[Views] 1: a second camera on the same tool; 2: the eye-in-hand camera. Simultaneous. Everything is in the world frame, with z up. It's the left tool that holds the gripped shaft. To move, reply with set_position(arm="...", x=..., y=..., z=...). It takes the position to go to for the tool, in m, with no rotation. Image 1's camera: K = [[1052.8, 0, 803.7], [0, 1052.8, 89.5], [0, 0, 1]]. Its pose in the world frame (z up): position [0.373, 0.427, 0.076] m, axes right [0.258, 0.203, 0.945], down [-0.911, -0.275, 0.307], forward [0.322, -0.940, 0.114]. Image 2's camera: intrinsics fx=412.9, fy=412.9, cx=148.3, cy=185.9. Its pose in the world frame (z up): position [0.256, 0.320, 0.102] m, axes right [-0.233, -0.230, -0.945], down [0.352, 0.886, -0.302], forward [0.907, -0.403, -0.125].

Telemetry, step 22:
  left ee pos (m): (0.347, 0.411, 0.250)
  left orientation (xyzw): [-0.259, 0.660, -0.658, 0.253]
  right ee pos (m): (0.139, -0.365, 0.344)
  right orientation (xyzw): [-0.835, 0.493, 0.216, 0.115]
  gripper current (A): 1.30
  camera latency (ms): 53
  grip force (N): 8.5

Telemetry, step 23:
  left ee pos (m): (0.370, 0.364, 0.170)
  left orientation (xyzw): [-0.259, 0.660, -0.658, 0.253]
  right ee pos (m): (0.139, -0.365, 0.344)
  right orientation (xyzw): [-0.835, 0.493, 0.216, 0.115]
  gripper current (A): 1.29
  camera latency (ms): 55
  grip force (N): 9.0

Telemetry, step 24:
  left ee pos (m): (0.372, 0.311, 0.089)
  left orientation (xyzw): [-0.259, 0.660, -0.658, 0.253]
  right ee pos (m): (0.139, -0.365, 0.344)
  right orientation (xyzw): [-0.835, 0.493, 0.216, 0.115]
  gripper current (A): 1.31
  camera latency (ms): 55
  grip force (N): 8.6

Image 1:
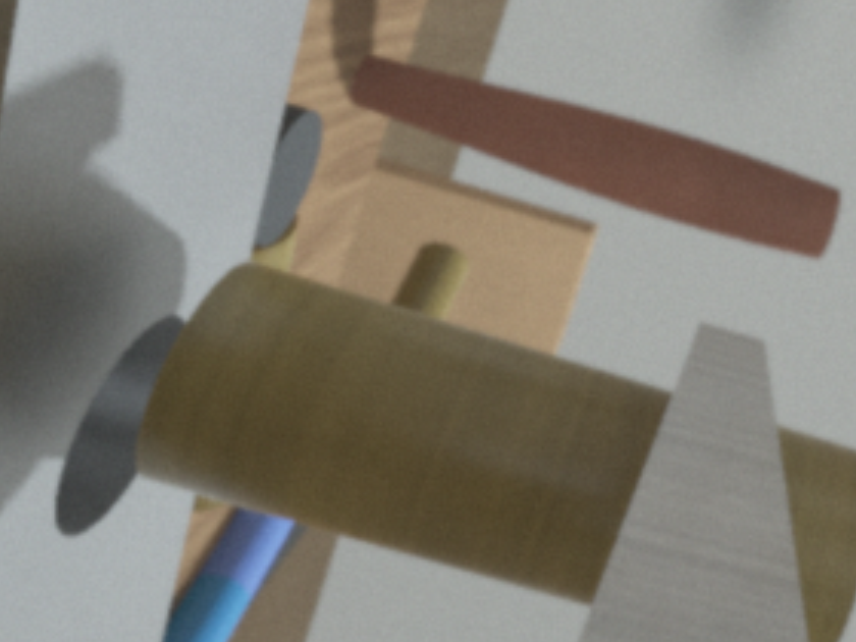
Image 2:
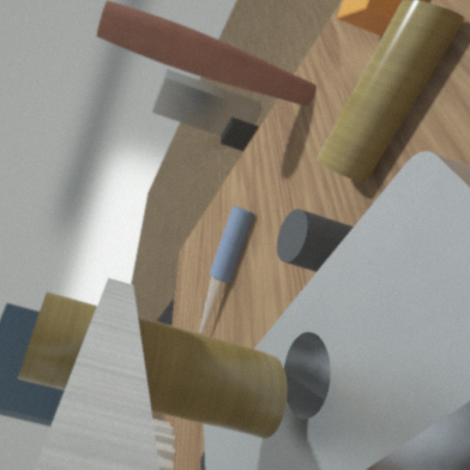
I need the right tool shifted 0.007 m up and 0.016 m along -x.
set_position(arm="right", x=0.123, y=-0.365, z=0.351)
